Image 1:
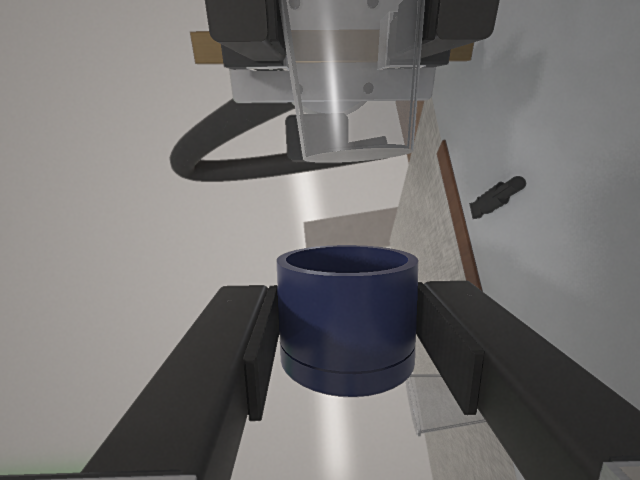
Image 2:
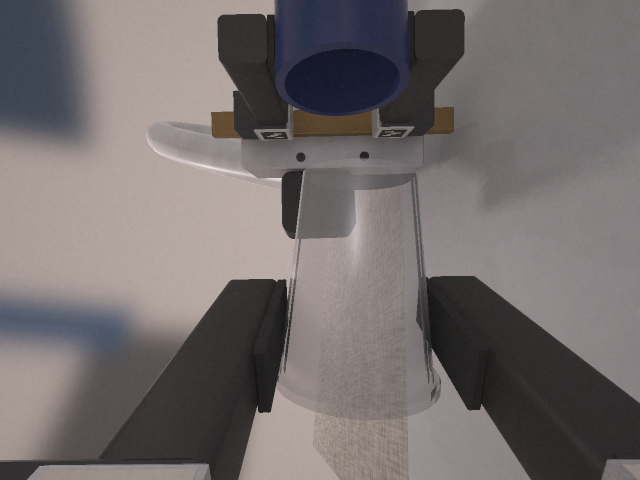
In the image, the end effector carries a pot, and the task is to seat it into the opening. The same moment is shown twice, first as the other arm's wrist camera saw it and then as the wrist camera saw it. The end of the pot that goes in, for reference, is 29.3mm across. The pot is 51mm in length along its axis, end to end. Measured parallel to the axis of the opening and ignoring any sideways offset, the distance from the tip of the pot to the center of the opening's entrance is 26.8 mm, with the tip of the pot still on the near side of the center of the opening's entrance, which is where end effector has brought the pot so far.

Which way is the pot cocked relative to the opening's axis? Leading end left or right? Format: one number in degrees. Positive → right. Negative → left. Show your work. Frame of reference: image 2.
Leading end at (358, 175)
50 mm back along its center line: (354, 369)
If it were straight, that would be at (362, 369)
The difference has a component of 8.4 px left
At about 3.94 px/mm, that's 8.4 / 3.94 = 2.1 mm
Its back end leans asin(2.1 / 50) = 2° that way, so its leading end points right
=> 2

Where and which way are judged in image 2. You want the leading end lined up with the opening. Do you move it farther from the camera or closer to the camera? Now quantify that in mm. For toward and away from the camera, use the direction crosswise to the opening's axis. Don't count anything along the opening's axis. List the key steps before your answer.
Image 2: leading end at (358, 175), opening at (341, 86)
Image 1: leading end at (356, 156), opening at (345, 257)
Let g be the gap along the axis, d the offset away from image 2's camera, and s the offset to the right in image 2
s ≈ 4.1 mm
In image 2 it looks 21.0 mm out along the axis: 0.88 g + 0.48 d - 0.01 s = 21.0
In image 1 it looks 27.3 mm out along the axis: 0.98 g - 0.21 d + 0.04 s = 27.3
Solving: g = 26.6 mm, d = -5.0 mm
=> Farther, 5.0 mm

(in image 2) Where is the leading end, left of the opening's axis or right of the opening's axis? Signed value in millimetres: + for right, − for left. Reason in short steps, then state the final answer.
Leading end at (358, 175), opening at (341, 86)
Gap along the axis ≈ 26.8 mm
Pushed straight in, it lands at (356, 75)
Its miss has a component of 15.2 px right
Scale that way ≈ 3.67 px/mm
Offset = 15.2 / 3.67 = 4.1 mm
=> 4.1
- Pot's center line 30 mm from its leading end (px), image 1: (352, 35)
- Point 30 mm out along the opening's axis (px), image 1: (345, 140)
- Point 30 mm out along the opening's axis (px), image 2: (343, 192)
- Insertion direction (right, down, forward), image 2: [-0.02, -1.00, 0.04]
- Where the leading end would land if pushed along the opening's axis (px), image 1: (356, 252)
